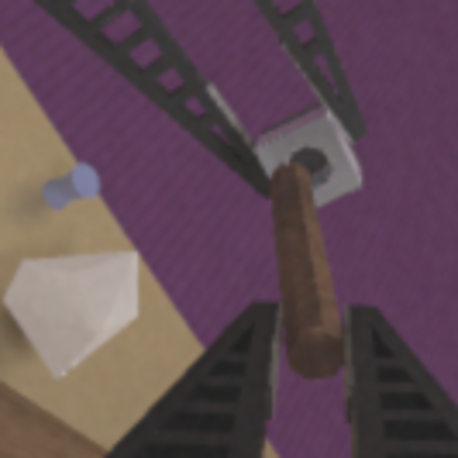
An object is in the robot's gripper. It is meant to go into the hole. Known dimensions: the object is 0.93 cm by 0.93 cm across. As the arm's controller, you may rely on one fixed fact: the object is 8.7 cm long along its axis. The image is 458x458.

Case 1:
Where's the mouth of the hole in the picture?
(308, 167)
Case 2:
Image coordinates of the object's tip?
(290, 181)
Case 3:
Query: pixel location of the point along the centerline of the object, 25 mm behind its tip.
(295, 217)
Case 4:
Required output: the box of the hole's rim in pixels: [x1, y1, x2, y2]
[287, 146, 329, 188]
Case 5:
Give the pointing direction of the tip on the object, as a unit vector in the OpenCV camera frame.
[-0.05, -0.41, 0.91]
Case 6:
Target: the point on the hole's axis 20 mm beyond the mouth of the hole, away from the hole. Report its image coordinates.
(306, 185)
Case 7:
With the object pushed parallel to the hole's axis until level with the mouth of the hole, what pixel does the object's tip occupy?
(292, 169)
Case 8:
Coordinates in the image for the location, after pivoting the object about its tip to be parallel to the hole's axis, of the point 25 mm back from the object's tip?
(285, 206)
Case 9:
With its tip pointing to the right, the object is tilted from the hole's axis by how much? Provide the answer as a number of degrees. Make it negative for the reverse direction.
-5
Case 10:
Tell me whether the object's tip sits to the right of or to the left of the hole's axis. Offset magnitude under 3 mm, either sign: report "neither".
Left
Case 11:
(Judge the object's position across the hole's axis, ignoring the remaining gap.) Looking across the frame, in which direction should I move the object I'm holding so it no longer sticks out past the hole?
To the right.
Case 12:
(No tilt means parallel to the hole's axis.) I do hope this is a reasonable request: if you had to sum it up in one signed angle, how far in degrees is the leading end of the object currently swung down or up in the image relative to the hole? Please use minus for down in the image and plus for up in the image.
+6°
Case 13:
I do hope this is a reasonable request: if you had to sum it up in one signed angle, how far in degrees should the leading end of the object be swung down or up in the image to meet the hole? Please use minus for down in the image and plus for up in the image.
-6°
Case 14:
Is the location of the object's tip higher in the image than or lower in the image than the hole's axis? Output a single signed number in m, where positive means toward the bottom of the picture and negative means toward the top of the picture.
0.0005
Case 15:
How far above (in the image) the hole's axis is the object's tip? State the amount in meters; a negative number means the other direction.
-0.0005
